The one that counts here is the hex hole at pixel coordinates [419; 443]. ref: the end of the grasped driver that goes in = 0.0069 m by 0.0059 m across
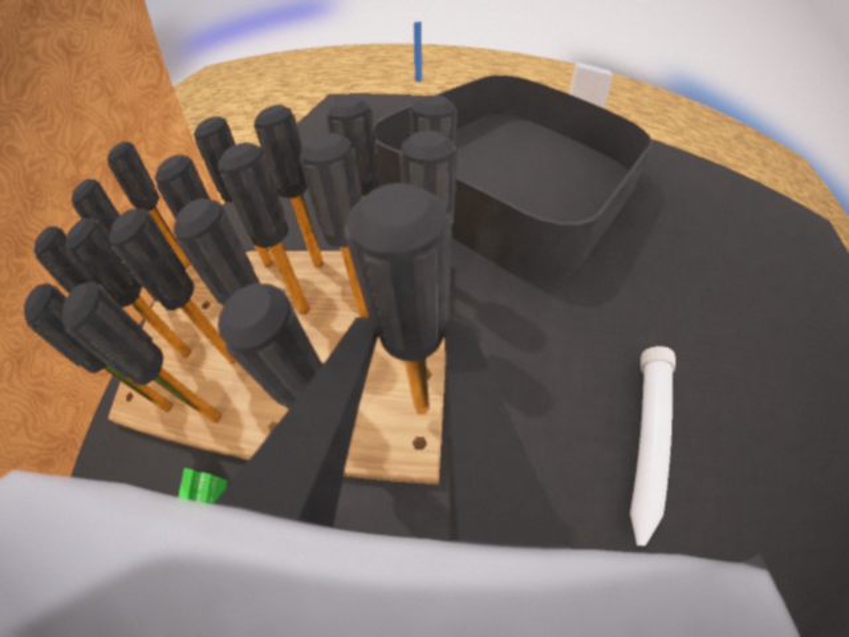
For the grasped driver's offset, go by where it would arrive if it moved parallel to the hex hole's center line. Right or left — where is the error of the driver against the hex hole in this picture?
Right

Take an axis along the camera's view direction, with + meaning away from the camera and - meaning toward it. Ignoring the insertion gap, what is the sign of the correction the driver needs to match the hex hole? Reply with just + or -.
-

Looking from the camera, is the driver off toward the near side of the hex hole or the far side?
Far side

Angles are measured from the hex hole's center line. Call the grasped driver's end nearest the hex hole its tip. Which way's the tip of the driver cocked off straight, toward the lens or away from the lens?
Away

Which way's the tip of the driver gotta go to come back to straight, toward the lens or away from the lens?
Toward
